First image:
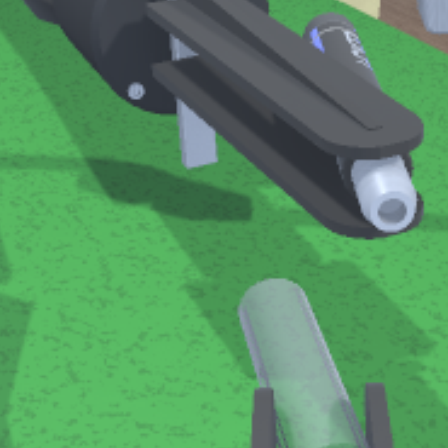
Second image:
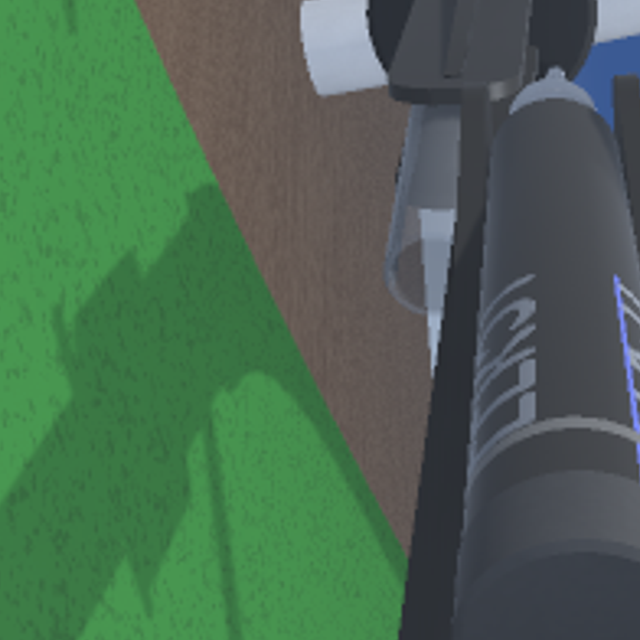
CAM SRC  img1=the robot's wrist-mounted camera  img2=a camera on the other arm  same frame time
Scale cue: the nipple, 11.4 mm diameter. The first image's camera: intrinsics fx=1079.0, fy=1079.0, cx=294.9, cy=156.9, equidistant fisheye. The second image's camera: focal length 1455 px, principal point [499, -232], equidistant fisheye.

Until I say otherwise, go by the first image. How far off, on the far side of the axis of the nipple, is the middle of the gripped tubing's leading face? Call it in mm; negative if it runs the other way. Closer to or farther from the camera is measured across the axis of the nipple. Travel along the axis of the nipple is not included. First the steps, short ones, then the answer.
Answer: The first image: leading end at [272, 307], nipple at [392, 211]
The second image: leading end at [433, 275], nipple at [552, 110]
Let g be the gap along the axis, d the offset away from the first image's camera, and s the offset to the right in the first image
s ≈ -27.1 mm
In the first image it looks 10.0 mm out along the axis: 0.48 g + 0.87 d + 0.12 s = 10.0
In the second image it looks -17.6 mm across the axis (right is positive): -0.99 d + 0.16 s = -17.6
Solving: g = 3.3 mm, d = 13.4 mm
Answer: 13.4
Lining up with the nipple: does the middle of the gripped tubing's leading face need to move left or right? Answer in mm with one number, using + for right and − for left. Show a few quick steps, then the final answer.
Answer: Leading end at [272, 307], nipple at [392, 211]
Gap along the axis ≈ 3.1 mm
Pushed straight on, it lands at [271, 299]
Its miss has a component of 137.2 px left
Scale that way ≈ 5.07 px/mm
Offset = 137.2 / 5.07 = 27.1 mm
Answer: 27.1
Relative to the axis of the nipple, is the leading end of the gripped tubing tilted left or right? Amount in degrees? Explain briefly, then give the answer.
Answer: Leading end at [272, 307]
30 mm back along its center line: [304, 395]
If it were straight, that would be at [284, 398]
The difference has a component of 20.5 px right
At about 5.72 px/mm, that's 20.5 / 5.72 = 3.6 mm
Its rear end leans asin(3.6 / 30) = 7° that way, so its leading end points left
Answer: Left, 7°
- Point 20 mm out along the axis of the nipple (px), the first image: [410, 262]
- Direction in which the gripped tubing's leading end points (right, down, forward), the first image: [-0.20, -0.39, 0.90]
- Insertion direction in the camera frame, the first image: [-0.08, -0.41, 0.91]
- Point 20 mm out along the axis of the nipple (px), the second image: [549, 68]
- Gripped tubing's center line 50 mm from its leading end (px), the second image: [449, 123]
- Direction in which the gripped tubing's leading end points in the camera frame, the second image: [-0.01, 0.20, -0.98]
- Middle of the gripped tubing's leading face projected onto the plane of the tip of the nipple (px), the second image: [431, 284]
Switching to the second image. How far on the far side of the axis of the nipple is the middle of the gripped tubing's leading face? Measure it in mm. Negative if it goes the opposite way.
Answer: 26.5
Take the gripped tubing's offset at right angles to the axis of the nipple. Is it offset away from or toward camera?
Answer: Away
